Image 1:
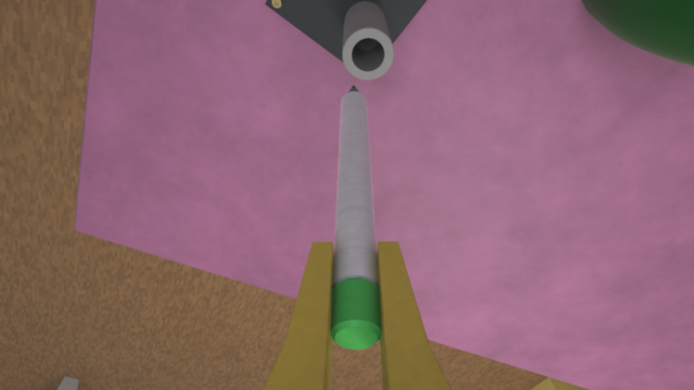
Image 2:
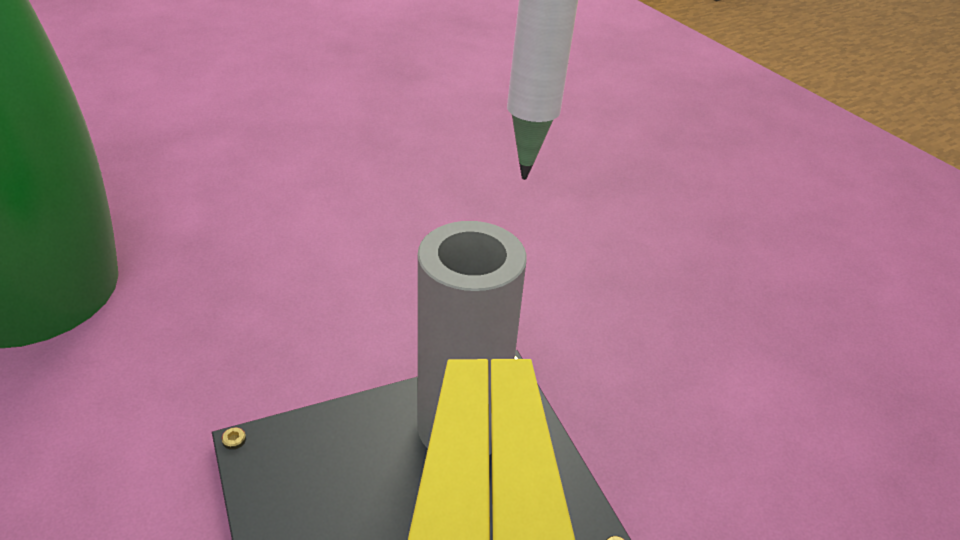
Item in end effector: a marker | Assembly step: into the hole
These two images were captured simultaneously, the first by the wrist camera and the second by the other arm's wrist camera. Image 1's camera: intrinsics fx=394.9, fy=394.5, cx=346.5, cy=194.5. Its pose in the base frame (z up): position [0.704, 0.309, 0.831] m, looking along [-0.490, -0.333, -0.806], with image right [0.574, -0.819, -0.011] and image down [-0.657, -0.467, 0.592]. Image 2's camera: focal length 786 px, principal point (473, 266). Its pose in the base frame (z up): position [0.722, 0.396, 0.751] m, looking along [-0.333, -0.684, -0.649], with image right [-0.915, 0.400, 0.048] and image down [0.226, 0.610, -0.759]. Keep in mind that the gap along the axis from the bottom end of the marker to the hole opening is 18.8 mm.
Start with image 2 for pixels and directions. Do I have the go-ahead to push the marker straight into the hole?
Not yet. Tilt the marker's rear end 3° to the near side, pivoting on its leading end. Move the marker 10.3 mm left and 4.7 mm to the near side. Then slide it straight in.
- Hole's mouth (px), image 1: (368, 55)
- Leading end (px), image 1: (353, 86)
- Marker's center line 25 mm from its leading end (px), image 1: (353, 112)
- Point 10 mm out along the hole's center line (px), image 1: (368, 61)
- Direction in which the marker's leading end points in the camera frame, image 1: [0.01, -0.64, 0.77]
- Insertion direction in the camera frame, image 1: [0.01, -0.59, 0.81]
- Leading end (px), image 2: (524, 178)
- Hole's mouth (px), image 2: (472, 252)
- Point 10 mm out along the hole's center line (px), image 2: (474, 218)
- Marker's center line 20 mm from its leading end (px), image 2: (535, 95)
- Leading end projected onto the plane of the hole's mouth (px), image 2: (517, 244)
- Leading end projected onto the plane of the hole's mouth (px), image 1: (353, 72)
